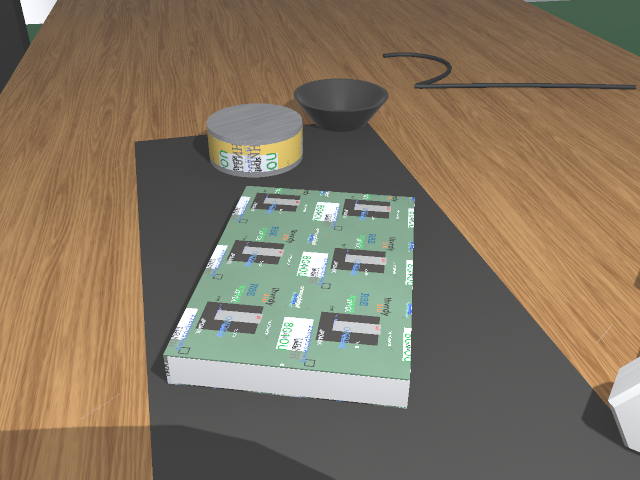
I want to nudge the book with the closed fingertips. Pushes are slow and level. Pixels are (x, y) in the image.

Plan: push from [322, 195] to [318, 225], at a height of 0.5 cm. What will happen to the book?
It slides along with almost no turn.
